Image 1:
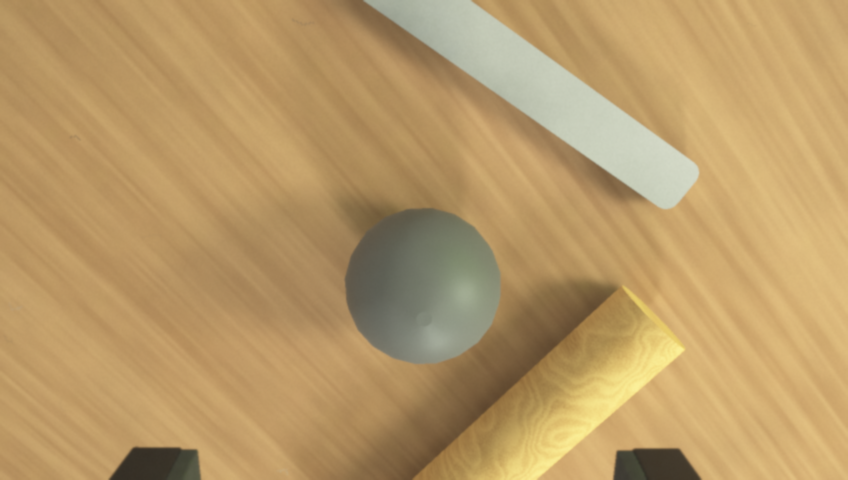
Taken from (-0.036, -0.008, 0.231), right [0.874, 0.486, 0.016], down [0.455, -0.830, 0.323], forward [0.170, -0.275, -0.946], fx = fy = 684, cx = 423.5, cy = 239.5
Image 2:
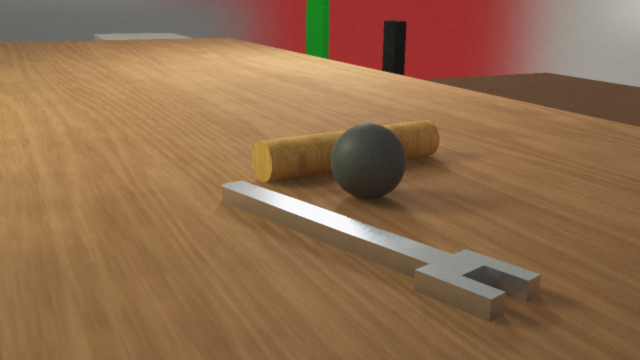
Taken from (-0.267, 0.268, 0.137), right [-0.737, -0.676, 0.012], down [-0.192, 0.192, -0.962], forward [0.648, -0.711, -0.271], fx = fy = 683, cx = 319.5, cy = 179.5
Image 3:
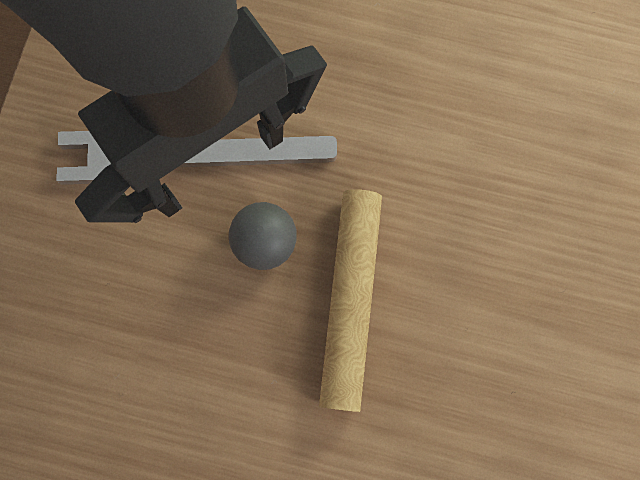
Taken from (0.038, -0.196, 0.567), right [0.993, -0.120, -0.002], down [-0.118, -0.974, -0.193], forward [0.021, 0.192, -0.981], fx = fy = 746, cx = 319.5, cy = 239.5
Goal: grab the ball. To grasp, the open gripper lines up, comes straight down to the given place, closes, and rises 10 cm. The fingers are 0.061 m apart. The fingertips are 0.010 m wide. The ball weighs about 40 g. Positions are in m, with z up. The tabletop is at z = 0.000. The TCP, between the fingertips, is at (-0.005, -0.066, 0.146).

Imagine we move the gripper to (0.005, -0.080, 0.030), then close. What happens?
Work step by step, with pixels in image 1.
Open fingertips: (320, 281) and (512, 283)
Their height above the table: 0.030 m
Way in: clear.
The fingers overlap it by 0.020 m from their tips.
Width at the pads: 0.048 m
Once gripped, the pads press on it about 10° from head-on.
Weight: about 40 g
Center of mass: (422, 285), 0.003 m horizontally from the middle of where it's gripped
The pads can hold that.
Answer: It's held firmly, and lifts cleanly.
